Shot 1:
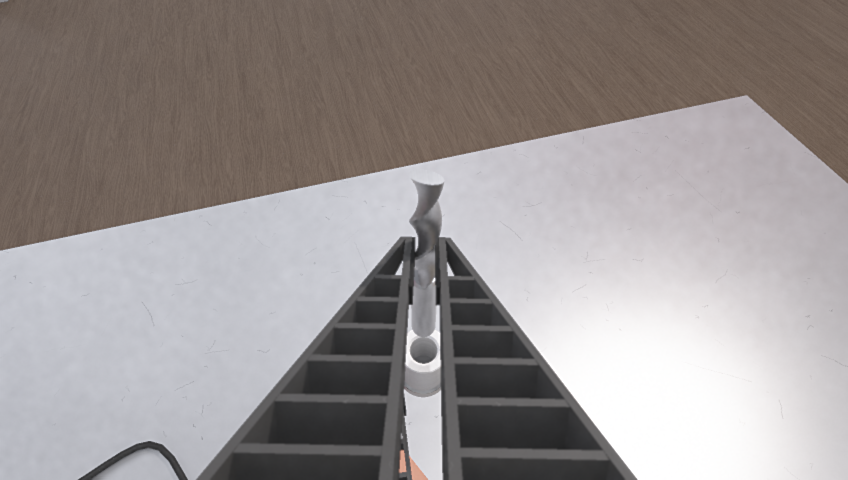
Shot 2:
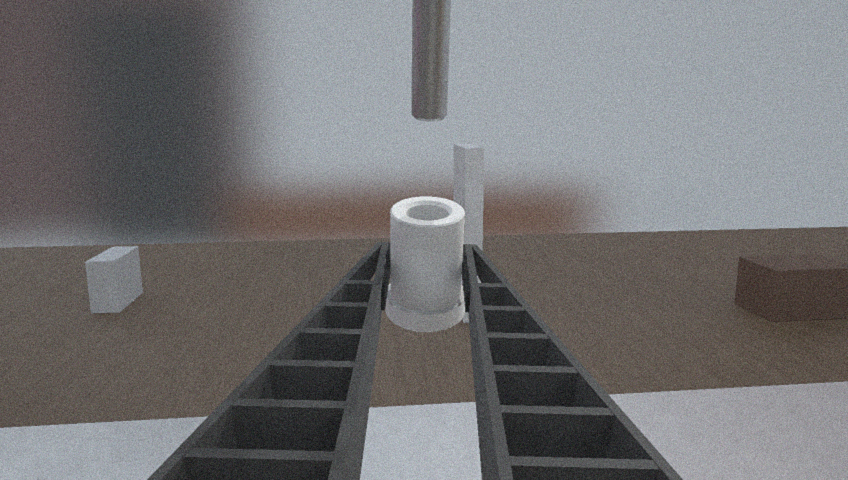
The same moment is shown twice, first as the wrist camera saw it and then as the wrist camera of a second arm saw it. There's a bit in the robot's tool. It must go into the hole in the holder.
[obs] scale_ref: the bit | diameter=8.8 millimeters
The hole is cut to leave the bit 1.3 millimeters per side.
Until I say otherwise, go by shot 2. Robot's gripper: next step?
It's lined up and straight, so push it straight in.
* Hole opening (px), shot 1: [423, 349]
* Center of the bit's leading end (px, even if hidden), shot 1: [423, 326]
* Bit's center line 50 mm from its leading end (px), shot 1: [424, 266]
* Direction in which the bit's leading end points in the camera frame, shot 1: [-0.01, 0.49, 0.87]
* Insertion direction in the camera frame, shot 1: [-0.01, 0.49, 0.87]
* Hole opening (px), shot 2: [427, 210]
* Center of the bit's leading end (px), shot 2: [429, 117]
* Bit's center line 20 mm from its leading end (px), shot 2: [431, 32]
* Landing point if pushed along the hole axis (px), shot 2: [427, 209]
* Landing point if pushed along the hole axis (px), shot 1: [423, 348]
